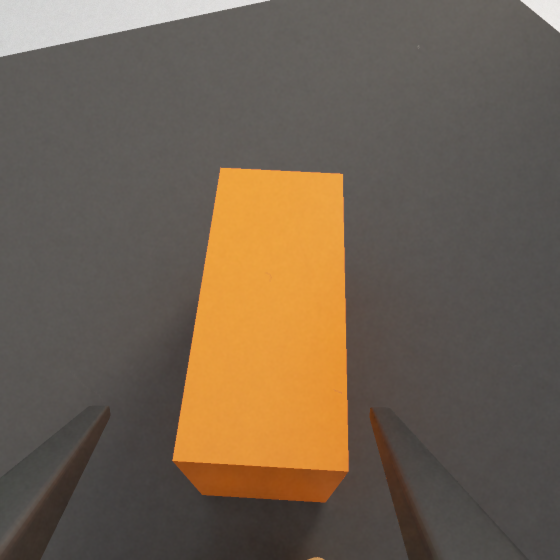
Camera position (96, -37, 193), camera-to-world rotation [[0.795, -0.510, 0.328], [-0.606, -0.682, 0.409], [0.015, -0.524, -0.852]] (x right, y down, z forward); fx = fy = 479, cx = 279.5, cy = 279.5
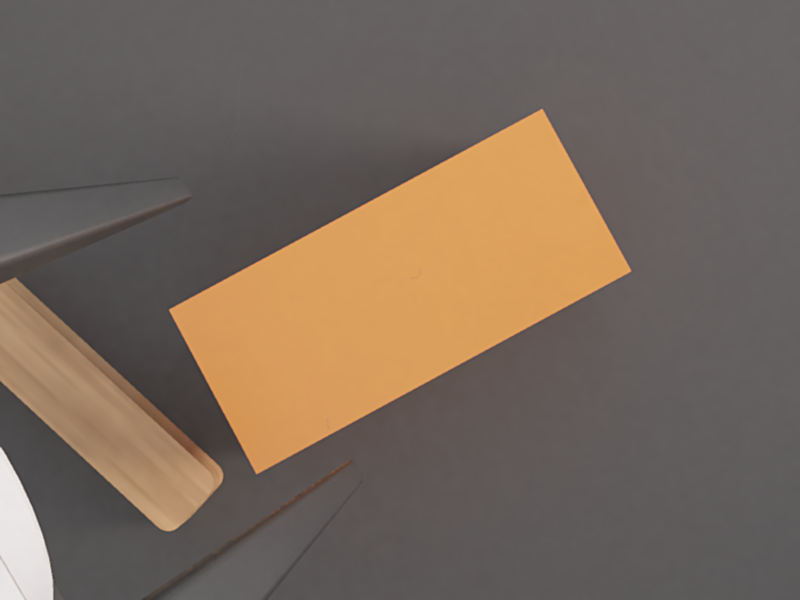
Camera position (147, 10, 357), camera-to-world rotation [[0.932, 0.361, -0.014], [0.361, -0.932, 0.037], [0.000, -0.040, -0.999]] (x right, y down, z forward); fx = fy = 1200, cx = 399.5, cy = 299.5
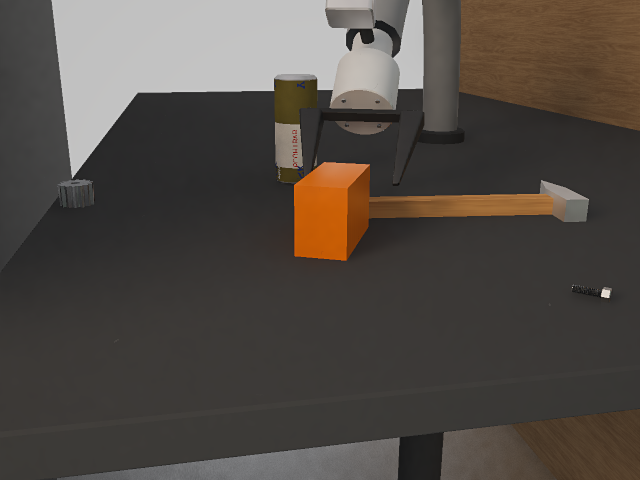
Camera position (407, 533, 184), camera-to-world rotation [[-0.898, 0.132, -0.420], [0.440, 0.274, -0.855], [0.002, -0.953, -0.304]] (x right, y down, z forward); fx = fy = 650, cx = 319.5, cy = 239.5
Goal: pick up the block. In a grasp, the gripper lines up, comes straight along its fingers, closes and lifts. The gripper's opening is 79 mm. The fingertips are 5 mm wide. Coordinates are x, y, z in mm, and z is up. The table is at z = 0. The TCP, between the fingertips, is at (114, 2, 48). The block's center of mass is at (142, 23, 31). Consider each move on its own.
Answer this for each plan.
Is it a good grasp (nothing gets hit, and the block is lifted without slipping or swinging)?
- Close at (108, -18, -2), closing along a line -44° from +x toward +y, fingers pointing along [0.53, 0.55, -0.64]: No.
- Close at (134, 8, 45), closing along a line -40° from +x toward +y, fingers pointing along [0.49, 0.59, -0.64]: Yes.
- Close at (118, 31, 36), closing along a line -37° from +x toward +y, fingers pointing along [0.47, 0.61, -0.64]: No.
